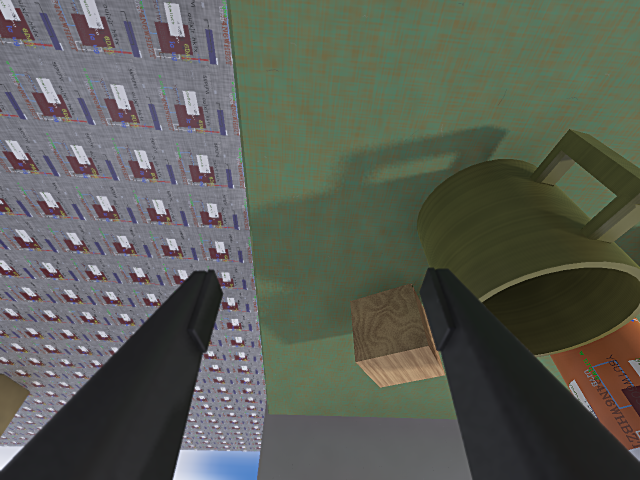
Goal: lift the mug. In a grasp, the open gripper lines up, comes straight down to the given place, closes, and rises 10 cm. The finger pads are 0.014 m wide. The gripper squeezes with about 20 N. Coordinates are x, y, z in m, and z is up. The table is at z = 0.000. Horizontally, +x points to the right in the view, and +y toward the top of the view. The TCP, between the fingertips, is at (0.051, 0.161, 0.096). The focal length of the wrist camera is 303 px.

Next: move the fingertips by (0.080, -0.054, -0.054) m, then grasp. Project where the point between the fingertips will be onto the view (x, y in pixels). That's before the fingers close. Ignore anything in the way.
(449, 267)

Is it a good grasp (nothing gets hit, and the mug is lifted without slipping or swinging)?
Yes.
